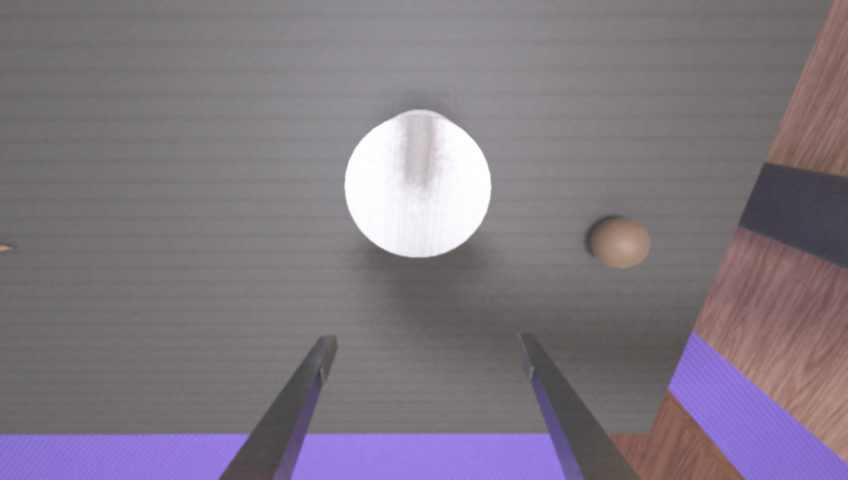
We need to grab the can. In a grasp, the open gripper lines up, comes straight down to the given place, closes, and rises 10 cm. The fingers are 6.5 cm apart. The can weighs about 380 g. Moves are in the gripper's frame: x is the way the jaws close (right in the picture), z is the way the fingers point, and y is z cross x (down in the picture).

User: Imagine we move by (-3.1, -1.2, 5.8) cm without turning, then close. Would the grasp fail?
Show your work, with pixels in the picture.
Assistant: Open fingertips: (303, 244) and (429, 243)
Their height above the table: 11.9 cm
Way in: clear.
Between the pads: nothing. They close 0.9 cm short of it.
Answer: Yes
